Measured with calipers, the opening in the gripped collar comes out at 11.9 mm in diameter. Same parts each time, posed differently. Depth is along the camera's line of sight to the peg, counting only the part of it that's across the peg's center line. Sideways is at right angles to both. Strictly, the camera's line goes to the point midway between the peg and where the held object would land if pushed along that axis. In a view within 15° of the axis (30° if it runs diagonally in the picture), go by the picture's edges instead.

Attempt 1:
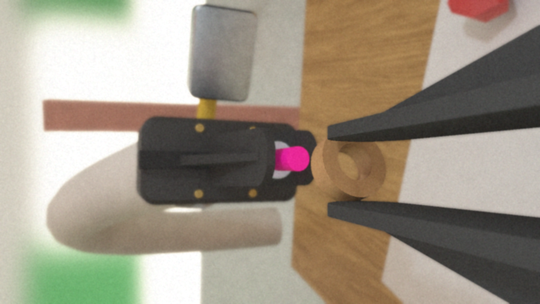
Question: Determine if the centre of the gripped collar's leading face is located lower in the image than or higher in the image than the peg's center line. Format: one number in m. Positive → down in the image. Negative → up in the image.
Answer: +0.0043

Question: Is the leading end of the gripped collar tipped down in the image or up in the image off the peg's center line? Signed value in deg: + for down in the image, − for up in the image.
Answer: +19

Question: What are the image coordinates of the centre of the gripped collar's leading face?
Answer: (341, 169)

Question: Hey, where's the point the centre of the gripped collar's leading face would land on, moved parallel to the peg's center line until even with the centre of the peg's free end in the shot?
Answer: (303, 169)

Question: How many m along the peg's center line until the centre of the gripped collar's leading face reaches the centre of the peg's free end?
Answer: 0.0265 m

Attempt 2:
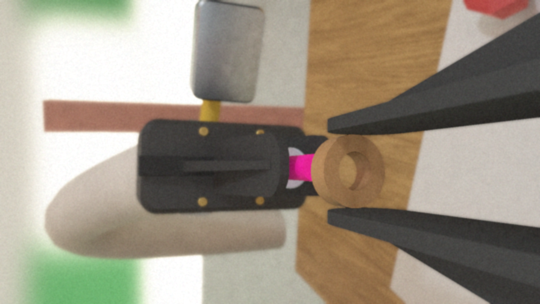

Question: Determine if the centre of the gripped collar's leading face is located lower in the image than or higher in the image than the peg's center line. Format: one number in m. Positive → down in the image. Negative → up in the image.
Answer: +0.0013

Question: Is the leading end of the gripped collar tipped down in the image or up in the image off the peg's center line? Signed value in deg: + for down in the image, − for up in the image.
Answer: +1

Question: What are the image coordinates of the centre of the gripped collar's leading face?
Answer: (341, 171)

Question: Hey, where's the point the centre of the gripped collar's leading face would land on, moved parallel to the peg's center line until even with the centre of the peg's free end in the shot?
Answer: (324, 171)

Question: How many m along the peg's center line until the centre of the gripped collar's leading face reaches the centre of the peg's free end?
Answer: 0.0107 m

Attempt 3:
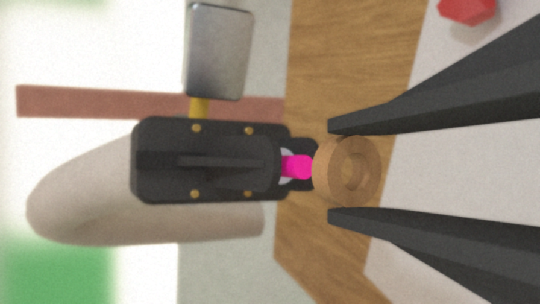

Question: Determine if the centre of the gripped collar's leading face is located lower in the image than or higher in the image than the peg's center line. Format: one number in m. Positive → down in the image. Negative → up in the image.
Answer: +0.0003

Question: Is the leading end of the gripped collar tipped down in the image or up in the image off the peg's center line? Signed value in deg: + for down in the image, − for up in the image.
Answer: -3

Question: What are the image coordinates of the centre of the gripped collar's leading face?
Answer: (338, 169)

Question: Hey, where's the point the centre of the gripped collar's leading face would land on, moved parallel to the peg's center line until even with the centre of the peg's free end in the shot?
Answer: (295, 167)

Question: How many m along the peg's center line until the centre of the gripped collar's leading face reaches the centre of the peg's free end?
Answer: 0.0285 m

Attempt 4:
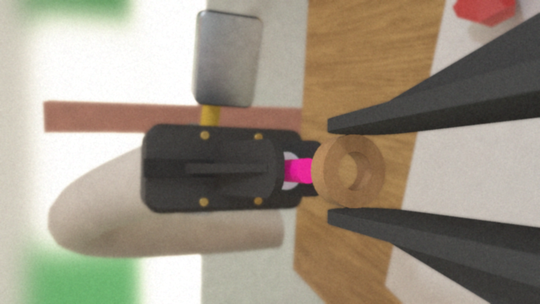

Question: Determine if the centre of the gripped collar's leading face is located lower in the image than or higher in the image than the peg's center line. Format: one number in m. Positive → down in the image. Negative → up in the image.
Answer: 0.0000

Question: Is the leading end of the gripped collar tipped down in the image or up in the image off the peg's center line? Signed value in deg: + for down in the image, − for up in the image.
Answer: 0

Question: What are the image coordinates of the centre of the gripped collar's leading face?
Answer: (341, 171)

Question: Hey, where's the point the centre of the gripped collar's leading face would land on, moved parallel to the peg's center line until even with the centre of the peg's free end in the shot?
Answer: (308, 170)

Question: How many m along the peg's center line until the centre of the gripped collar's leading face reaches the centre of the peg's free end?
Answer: 0.0228 m

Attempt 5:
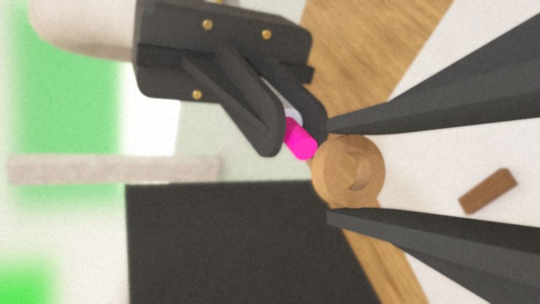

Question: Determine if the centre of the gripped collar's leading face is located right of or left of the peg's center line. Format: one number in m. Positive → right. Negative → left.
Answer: +0.0038

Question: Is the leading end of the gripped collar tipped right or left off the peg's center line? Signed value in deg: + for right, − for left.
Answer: -22

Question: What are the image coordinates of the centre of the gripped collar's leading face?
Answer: (341, 171)

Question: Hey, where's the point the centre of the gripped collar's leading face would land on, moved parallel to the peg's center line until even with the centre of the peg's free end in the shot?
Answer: (311, 140)

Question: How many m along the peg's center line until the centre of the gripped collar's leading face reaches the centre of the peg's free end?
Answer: 0.0217 m

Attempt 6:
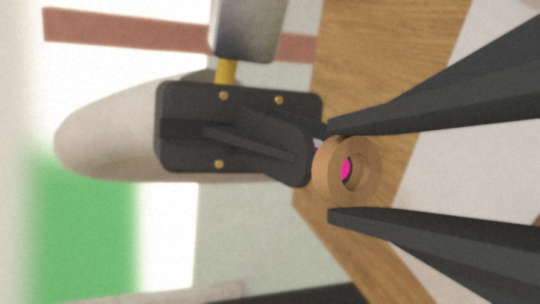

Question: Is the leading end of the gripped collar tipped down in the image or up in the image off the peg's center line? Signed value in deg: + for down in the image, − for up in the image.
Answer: +7

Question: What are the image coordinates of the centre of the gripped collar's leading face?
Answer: (338, 169)

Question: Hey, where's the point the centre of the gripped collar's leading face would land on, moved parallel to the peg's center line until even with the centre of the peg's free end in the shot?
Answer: (318, 161)

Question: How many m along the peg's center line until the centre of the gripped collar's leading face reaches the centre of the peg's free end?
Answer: 0.0130 m

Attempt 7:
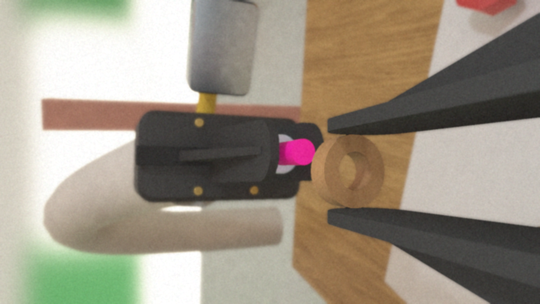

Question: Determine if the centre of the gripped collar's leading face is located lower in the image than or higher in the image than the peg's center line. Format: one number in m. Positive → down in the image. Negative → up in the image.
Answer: +0.0071

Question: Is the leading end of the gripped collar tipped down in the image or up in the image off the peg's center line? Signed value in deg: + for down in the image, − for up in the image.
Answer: +1

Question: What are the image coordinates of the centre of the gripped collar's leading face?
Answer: (340, 171)

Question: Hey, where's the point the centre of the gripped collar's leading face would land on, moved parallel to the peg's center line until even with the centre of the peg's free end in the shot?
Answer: (314, 171)

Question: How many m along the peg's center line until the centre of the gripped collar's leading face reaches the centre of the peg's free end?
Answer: 0.0177 m

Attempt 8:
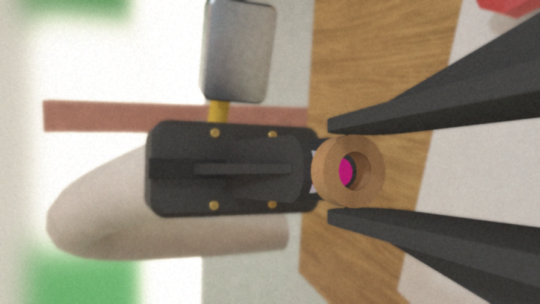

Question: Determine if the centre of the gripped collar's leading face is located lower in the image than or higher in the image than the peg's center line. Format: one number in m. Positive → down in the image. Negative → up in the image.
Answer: -0.0003

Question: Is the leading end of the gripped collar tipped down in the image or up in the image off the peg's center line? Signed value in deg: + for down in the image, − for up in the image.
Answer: 0

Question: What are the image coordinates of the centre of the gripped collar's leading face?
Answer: (341, 171)

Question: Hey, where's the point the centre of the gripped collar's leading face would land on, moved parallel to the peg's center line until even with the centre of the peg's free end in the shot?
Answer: (337, 171)

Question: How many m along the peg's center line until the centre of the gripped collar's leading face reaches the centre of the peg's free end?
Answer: 0.0021 m
